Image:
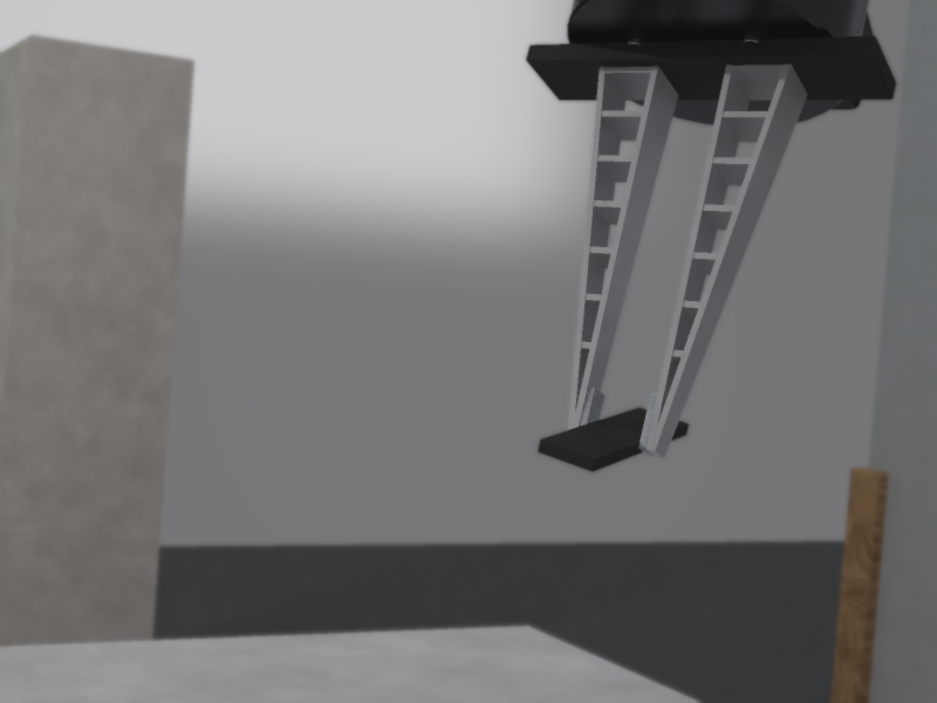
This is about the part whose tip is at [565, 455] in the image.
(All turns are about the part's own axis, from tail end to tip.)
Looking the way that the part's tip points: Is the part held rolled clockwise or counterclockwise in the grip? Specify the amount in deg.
12 degrees counterclockwise
